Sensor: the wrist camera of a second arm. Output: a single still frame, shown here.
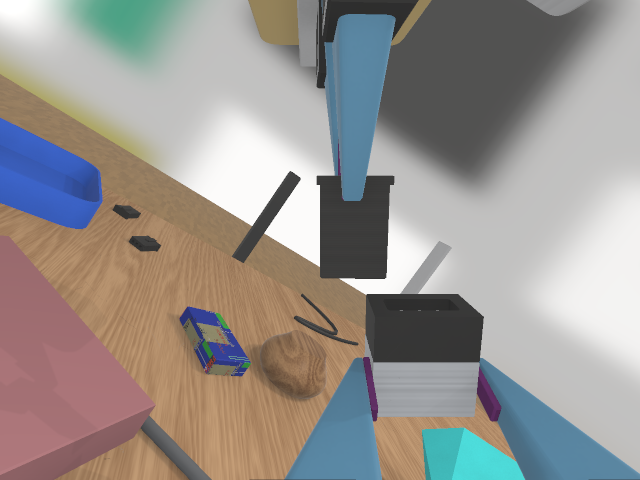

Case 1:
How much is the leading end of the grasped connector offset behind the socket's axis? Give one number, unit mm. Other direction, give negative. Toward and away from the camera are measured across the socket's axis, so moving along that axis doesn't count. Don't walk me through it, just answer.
2.5
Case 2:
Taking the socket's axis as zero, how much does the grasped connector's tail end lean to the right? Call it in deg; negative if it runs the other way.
0
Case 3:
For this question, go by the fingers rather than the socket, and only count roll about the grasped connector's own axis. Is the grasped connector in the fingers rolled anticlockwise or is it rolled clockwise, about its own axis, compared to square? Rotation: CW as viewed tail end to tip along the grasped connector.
Clockwise
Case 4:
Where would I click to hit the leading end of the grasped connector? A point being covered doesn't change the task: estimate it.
[352, 274]
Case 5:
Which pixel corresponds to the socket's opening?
[420, 304]
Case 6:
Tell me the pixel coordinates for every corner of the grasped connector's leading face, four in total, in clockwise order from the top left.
[320, 270], [382, 271], [386, 279], [320, 278]
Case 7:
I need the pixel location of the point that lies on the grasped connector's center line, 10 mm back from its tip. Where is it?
[353, 234]
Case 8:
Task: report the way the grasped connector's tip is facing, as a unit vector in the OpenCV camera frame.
[0.00, 0.98, 0.19]
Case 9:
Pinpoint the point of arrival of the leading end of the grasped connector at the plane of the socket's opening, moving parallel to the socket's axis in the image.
[352, 296]
